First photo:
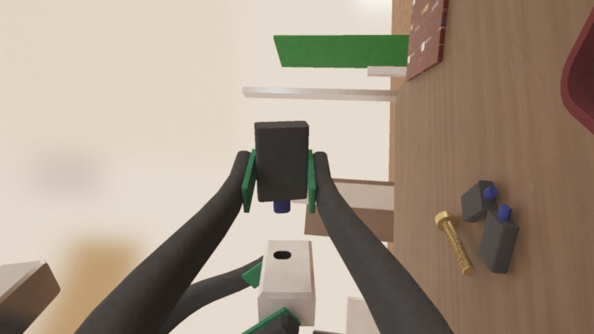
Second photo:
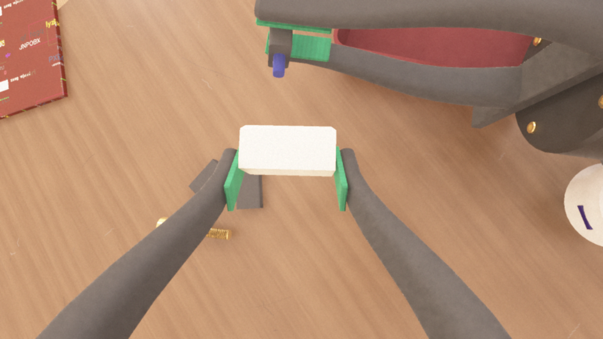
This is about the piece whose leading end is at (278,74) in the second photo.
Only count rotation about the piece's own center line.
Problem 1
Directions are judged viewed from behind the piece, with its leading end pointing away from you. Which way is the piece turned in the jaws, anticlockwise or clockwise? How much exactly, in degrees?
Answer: Anticlockwise, 9.7 degrees

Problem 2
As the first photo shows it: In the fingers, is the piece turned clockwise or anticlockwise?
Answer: Anticlockwise
